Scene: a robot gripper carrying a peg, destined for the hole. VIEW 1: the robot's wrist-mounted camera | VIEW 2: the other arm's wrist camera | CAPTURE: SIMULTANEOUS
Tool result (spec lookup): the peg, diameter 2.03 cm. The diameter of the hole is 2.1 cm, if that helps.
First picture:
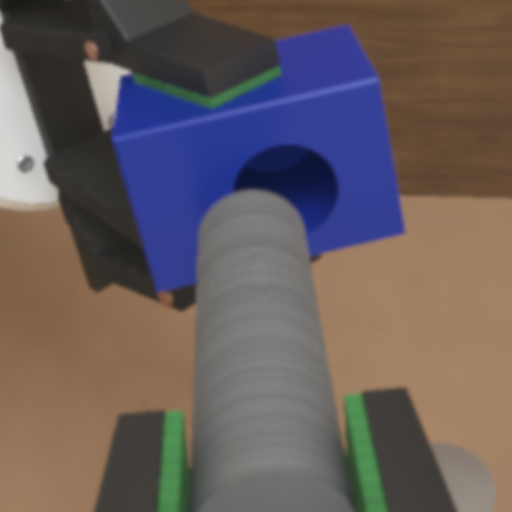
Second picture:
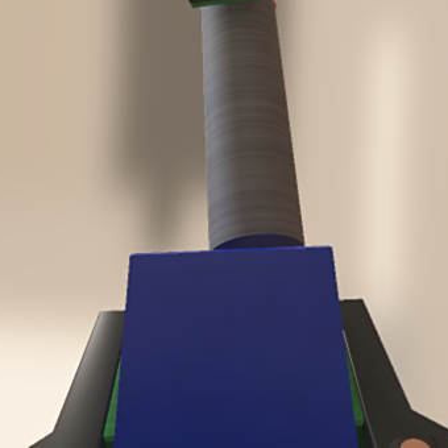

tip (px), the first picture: [251, 238]
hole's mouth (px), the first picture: [285, 193]
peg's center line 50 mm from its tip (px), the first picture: [264, 407]
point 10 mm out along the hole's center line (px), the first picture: [291, 217]
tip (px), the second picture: [257, 253]
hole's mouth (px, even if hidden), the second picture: [242, 307]
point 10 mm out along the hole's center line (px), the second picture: [240, 262]
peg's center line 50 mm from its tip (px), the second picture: [242, 67]
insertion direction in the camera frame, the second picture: [0.06, 0.78, -0.62]
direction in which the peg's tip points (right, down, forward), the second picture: [0.09, 0.80, -0.59]
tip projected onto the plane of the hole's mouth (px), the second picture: [259, 292]
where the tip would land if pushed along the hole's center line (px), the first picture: [248, 217]
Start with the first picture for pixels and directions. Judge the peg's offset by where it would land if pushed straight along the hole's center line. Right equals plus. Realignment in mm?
8.1 mm
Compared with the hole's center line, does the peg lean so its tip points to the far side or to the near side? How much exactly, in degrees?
far side, 2 degrees
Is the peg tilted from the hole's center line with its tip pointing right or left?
right
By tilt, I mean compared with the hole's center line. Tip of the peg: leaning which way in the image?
Right
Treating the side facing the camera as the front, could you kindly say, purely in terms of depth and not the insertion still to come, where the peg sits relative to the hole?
Behind it
